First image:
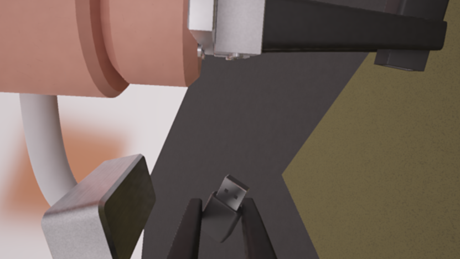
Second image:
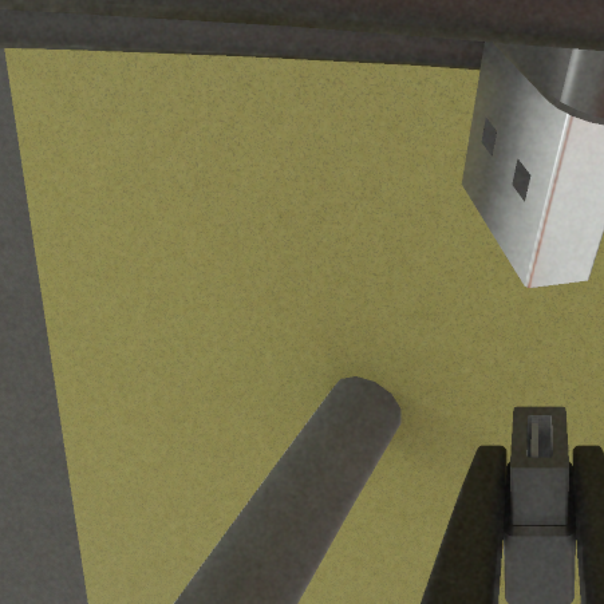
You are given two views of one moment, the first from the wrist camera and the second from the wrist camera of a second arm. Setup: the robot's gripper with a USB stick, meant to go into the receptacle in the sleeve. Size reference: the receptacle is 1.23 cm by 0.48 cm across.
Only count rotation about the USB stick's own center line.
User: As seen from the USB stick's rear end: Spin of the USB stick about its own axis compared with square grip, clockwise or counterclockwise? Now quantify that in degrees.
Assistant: counterclockwise, 28°

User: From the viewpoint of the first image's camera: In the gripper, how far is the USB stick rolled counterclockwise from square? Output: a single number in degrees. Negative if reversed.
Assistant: -28

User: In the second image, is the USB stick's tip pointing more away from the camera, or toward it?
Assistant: away

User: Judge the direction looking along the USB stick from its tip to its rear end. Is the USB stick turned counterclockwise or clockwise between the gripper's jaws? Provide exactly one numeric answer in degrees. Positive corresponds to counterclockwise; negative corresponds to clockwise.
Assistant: -28
